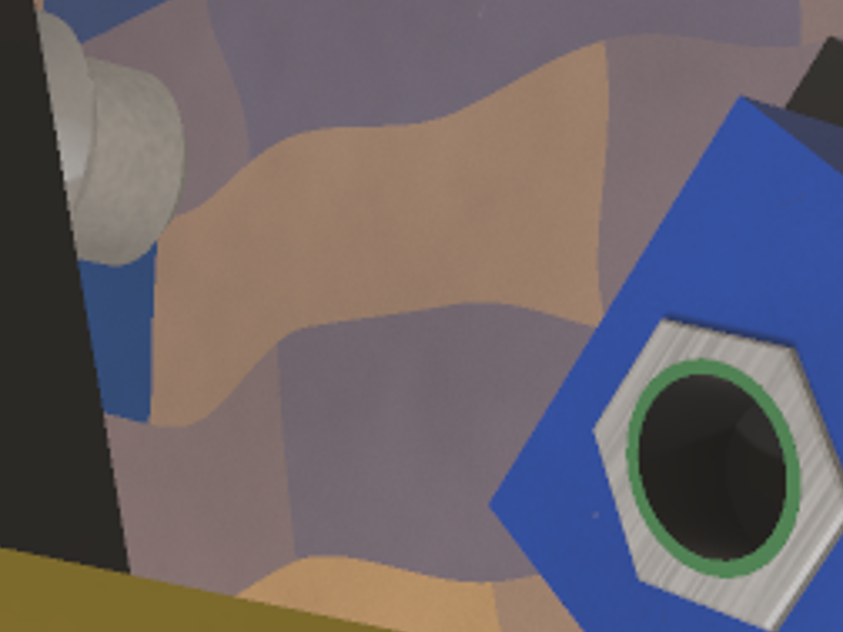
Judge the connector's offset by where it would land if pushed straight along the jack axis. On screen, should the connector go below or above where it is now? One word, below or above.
below
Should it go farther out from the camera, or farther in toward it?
Farther in toward the camera, 2.2 mm.
